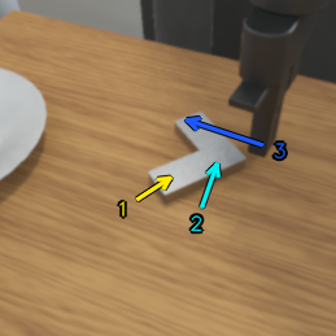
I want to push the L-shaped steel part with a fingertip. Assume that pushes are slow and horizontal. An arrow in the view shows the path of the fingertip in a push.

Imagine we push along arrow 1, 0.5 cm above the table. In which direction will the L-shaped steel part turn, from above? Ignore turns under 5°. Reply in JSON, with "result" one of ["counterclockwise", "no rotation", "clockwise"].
{"result": "no rotation"}
